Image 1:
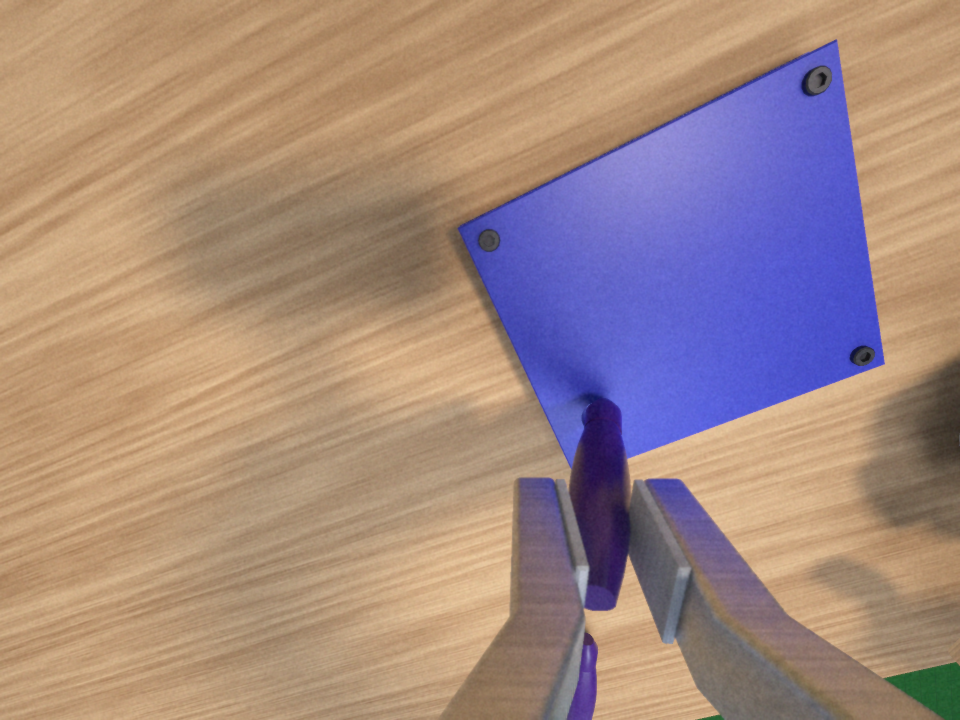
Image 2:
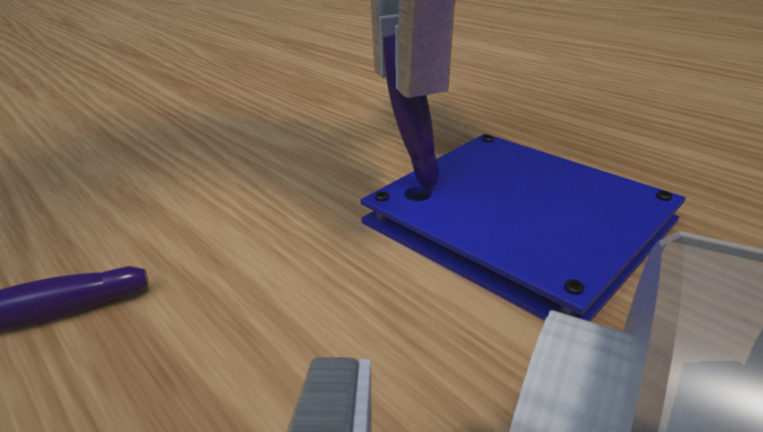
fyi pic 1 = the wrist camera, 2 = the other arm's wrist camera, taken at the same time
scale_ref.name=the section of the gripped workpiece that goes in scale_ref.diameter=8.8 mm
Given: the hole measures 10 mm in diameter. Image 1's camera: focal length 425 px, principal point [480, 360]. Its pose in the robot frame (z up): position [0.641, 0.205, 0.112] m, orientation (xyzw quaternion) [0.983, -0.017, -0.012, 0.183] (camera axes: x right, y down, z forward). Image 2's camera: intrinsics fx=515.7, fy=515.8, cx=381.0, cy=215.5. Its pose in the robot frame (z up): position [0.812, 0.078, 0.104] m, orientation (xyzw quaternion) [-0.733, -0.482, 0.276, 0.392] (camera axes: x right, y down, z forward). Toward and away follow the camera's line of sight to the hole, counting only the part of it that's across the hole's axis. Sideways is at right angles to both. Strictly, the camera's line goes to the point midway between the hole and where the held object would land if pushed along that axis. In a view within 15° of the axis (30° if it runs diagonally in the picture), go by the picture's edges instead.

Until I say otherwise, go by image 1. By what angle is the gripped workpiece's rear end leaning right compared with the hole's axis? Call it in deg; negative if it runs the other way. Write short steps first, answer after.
Tip at [603, 405]
50 mm back along its center line: [594, 583]
If it were straight, that would be at [688, 559]
The difference has a component of 96.1 px left
At about 6.47 px/mm, that's 96.1 / 6.47 = 14.9 mm
Its rear end leans asin(14.9 / 50) = 17° that way, so its tip points right
Answer: -17

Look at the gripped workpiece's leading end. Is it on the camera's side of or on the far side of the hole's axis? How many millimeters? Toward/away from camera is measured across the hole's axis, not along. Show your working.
Image 1: tip at [603, 405], hole at [600, 416]
Image 2: tip at [429, 185], hole at [417, 193]
Let g be the gap along the axis, d the offset away from image 1's camera, and s the offset to the right in image 1
s ≈ 2.2 mm
In image 1 it looks -2.2 mm out along the axis: 0.53 g + 0.85 d - 0.02 s = -2.2
In image 2 it looks 3.1 mm out along the axis: 0.86 g - 0.41 d - 0.3 s = 3.1
Solving: g = 2.4 mm, d = -4.1 mm
Answer: camera's side, 4.1 mm
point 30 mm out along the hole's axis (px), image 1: [636, 488]
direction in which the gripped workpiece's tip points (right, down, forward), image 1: [0.27, -0.49, 0.83]
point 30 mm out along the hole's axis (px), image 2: [418, 114]
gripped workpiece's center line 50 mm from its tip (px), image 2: [395, 43]
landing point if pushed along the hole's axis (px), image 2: [429, 191]
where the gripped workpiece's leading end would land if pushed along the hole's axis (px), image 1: [601, 401]

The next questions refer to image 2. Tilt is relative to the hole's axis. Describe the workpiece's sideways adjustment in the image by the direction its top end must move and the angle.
Right, 14°

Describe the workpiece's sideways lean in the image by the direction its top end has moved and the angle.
Left, 14°
